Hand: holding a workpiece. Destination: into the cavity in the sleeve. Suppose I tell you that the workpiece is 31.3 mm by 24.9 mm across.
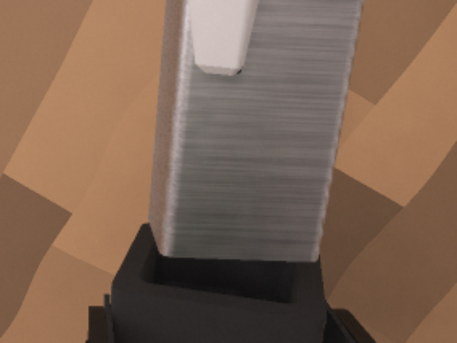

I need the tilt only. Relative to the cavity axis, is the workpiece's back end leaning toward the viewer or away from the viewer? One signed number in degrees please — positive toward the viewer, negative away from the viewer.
-5
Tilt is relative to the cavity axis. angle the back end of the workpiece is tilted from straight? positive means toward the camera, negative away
-5°
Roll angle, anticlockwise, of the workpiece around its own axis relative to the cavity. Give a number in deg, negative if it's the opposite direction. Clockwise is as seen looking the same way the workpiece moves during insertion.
17
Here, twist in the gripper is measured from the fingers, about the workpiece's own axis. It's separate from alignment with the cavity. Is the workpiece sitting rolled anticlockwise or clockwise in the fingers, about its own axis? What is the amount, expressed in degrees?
Anticlockwise, 30°
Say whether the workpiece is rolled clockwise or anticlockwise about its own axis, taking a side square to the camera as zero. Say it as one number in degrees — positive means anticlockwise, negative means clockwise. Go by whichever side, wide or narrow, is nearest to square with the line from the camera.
15
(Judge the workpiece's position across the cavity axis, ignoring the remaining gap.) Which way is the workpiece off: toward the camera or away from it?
Toward the camera, 2.0 mm.
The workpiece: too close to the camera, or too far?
Too close
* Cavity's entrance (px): [221, 264]
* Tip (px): [226, 237]
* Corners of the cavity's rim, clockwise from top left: [158, 231], [297, 248], [300, 305], [136, 281]
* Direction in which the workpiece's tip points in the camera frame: [-0.04, 0.94, 0.33]
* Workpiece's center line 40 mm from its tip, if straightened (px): [248, 41]
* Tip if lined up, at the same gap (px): [224, 232]
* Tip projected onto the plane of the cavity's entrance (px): [223, 268]
